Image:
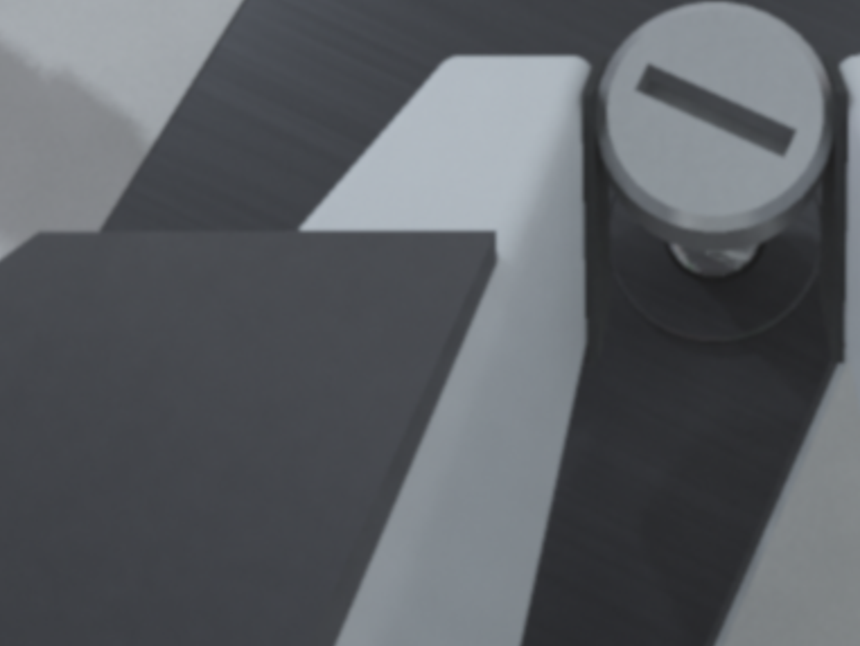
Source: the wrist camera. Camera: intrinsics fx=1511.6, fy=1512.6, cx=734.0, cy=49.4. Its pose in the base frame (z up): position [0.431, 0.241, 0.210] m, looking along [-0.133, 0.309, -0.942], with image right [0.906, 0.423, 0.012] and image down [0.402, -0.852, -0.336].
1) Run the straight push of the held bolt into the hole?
Yes. It's lined up and straight, so slide it straight in.

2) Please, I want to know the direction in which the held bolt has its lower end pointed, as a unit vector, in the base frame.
[0.00, 0.00, -1.00]

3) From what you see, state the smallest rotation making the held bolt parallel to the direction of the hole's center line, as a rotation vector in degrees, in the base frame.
[0, 0, 0]
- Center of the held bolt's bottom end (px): (714, 230)
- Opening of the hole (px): (715, 231)
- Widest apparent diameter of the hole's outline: 104 px
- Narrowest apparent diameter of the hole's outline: 101 px
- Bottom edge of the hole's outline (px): (715, 283)
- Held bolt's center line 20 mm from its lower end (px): (714, 182)
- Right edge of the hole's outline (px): (767, 231)
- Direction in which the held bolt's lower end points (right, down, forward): [-0.01, 0.34, 0.94]
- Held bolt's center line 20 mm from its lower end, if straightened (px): (714, 182)
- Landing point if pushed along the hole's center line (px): (714, 230)
